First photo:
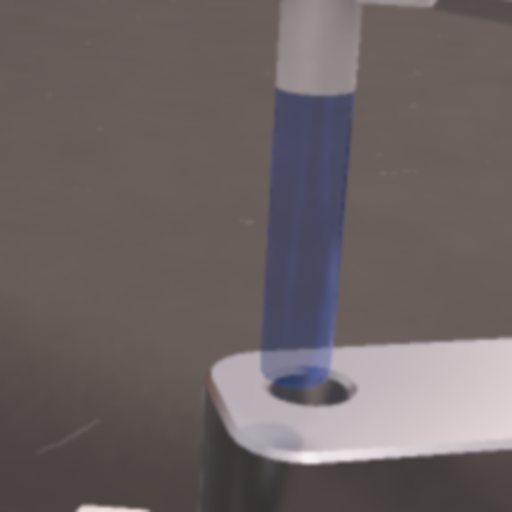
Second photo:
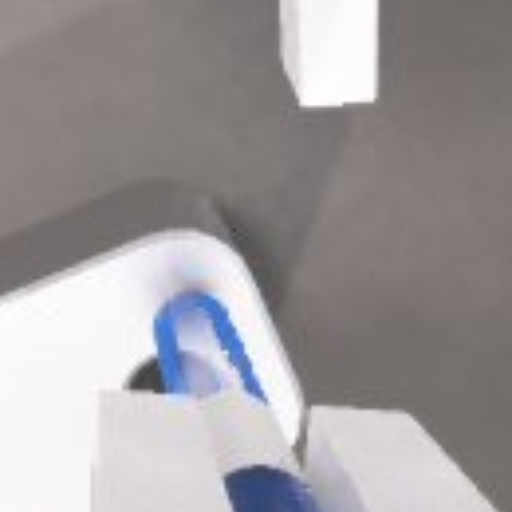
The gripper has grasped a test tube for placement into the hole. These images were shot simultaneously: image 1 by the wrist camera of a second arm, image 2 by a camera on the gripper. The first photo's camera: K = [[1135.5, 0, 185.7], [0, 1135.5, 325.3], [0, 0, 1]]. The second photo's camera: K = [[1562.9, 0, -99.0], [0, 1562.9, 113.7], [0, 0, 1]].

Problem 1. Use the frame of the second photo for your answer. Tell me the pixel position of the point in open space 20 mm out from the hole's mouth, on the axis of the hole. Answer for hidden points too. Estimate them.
(190, 460)
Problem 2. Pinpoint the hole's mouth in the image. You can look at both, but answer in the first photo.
(309, 385)
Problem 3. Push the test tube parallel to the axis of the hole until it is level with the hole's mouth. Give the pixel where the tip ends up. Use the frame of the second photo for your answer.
(186, 313)
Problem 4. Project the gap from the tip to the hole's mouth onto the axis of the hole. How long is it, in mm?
7.0 mm
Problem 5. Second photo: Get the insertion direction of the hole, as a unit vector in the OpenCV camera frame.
[0.09, -0.14, 0.99]
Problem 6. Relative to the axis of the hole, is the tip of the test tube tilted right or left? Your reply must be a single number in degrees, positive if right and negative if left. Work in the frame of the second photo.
0
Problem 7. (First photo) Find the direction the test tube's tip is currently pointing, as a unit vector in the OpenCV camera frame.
[-0.03, 0.92, 0.39]
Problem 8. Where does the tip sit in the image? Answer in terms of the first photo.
(294, 374)
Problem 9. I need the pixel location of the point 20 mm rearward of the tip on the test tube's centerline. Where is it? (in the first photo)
(304, 236)
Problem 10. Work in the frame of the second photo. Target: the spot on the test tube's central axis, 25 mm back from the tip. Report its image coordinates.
(214, 393)
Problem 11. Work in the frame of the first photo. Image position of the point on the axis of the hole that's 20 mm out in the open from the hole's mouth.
(319, 259)
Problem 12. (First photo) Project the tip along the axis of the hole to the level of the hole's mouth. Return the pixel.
(291, 419)
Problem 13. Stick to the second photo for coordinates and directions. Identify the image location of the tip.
(192, 328)
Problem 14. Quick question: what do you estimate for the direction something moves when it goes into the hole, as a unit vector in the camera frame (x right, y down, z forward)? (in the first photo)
[-0.03, 0.92, 0.38]
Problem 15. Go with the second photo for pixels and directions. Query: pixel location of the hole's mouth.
(176, 403)
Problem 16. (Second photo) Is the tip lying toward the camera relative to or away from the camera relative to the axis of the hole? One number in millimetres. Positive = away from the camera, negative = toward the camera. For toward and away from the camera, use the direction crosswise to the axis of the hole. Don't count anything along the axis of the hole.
-10.9
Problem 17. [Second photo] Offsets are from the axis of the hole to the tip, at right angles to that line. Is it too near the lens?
Yes
